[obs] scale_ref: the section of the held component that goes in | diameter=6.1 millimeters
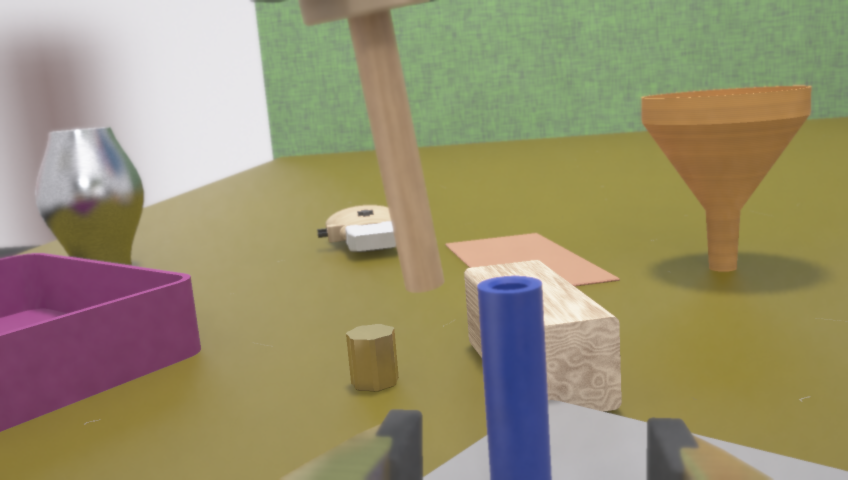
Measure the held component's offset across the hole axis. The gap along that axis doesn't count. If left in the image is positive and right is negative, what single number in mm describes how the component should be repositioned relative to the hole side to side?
-13.8 mm
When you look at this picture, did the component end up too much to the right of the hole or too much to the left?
left
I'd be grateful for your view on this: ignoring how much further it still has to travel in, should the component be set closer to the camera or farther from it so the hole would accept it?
farther
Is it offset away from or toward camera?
Toward
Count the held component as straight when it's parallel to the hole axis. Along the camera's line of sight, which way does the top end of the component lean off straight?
Toward the camera
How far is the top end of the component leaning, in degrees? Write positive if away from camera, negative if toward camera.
-6°
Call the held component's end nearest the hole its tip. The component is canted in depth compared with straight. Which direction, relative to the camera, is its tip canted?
Away from the camera
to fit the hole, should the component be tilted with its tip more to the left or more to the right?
left
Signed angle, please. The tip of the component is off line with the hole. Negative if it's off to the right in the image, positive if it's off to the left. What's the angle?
-6°
